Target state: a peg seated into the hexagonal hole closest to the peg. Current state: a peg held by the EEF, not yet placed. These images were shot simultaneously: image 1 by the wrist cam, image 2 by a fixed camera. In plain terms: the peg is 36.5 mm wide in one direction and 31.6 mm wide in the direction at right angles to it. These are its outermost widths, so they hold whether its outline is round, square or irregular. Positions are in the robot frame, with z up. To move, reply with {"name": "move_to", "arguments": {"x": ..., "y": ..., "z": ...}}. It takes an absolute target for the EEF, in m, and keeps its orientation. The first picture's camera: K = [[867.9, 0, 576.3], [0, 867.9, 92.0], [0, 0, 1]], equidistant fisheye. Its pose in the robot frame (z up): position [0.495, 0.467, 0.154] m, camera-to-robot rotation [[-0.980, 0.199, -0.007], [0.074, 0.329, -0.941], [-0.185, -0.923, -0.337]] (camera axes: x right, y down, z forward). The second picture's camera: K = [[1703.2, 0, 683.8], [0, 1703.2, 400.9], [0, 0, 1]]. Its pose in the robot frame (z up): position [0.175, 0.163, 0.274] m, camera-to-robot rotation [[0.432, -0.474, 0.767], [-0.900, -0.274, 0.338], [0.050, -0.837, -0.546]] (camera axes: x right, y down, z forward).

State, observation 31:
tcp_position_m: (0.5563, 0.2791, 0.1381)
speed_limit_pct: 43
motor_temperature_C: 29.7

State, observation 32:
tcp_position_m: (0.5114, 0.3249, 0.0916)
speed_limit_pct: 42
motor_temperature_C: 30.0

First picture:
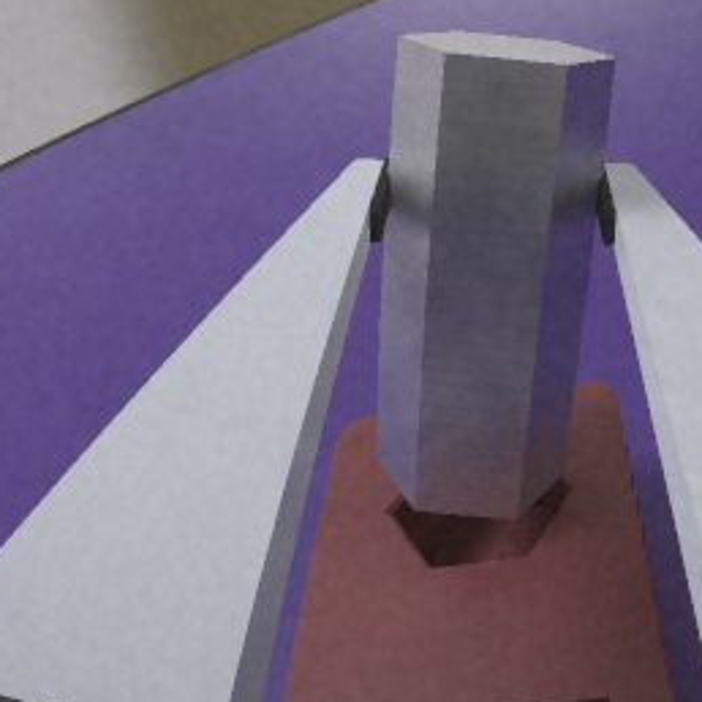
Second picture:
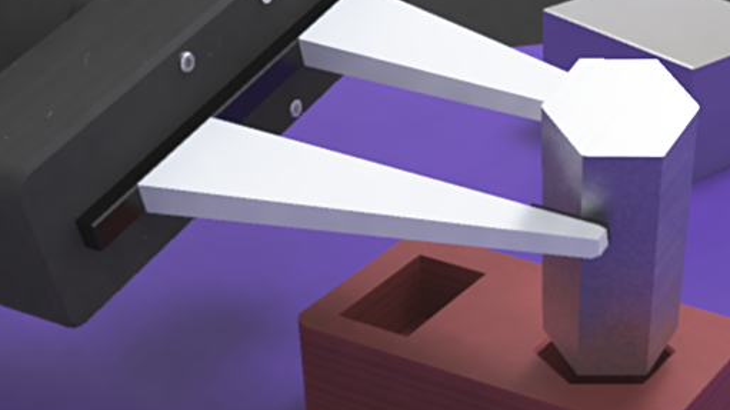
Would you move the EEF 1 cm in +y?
{"name": "move_to", "arguments": {"x": 0.5114, "y": 0.3349, "z": 0.0916}}

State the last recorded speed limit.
42%

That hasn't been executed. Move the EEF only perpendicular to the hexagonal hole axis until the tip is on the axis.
{"name": "move_to", "arguments": {"x": 0.5114, "y": 0.3265, "z": 0.0916}}
